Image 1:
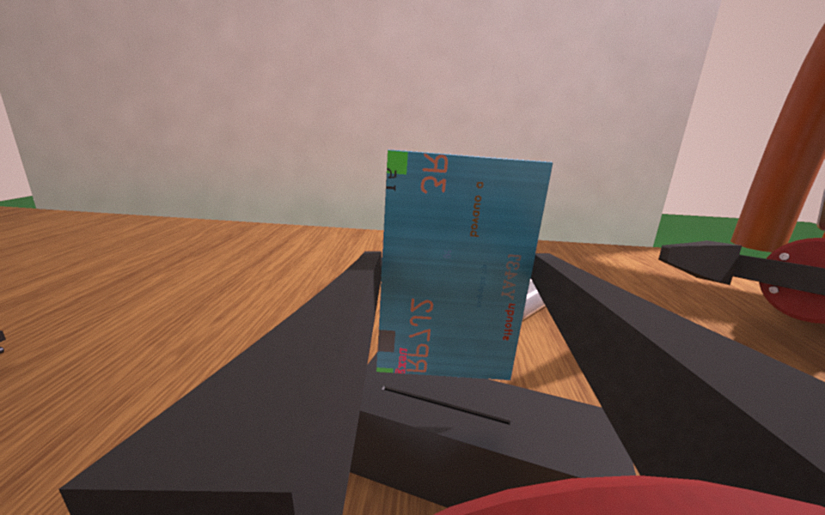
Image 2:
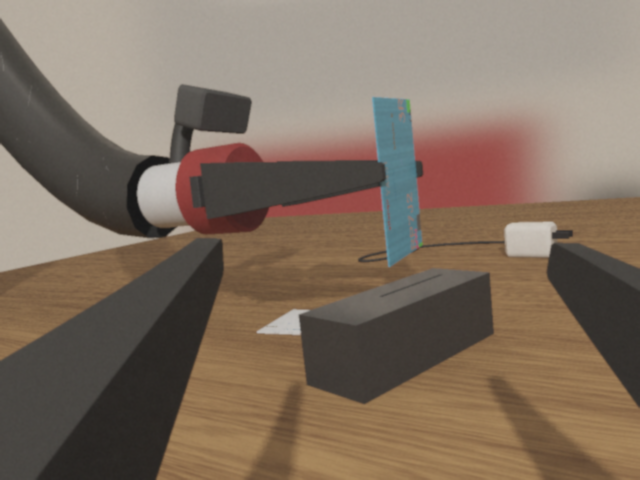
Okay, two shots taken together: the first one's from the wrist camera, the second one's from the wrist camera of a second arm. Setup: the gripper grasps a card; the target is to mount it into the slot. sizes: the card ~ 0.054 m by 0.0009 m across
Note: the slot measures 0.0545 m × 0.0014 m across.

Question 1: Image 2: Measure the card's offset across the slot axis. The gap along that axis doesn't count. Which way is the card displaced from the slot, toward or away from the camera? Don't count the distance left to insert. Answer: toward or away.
away
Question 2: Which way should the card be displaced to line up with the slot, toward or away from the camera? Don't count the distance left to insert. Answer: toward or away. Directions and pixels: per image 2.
toward
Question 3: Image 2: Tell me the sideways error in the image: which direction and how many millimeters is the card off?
Left, 2 mm
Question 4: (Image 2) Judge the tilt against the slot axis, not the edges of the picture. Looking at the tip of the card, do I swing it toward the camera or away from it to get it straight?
Toward
